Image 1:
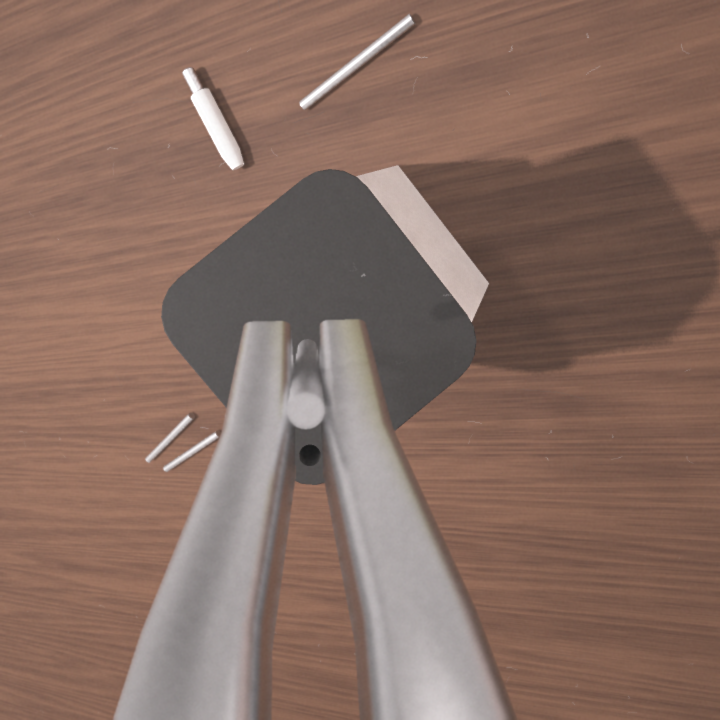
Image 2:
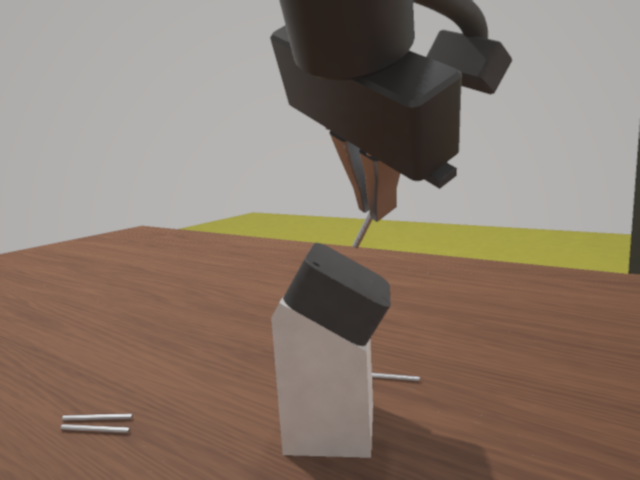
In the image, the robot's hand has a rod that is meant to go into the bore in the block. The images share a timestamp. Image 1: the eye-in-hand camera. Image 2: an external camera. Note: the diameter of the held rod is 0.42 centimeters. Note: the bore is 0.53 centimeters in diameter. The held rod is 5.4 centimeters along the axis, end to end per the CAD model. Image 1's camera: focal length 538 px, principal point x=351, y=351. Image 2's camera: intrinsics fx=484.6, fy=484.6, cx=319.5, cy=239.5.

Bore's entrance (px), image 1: x=309, y=455
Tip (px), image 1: x=307, y=349
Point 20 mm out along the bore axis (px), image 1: x=310, y=478
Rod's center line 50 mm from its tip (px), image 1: x=306, y=403
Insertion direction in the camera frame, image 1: [-0.08, -0.05, 1.00]
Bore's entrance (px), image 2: x=316, y=264
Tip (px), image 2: x=355, y=246
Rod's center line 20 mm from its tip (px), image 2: x=368, y=219
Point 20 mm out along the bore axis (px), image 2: x=332, y=236
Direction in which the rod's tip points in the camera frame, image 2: [-0.41, 0.86, 0.31]
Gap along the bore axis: 17 mm
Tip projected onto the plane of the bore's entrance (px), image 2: x=342, y=268
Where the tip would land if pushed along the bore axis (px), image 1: x=307, y=346
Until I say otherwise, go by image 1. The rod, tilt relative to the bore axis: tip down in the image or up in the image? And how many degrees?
Up, 5 degrees
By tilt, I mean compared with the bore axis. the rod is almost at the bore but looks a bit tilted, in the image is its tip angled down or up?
its tip is angled up.
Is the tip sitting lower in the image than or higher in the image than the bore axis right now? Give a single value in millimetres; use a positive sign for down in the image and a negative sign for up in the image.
-27
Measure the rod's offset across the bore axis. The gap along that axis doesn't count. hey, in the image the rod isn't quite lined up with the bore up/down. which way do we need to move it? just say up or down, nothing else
down
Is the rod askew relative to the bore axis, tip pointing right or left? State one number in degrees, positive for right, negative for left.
0
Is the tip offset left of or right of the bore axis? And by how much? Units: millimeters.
0 mm
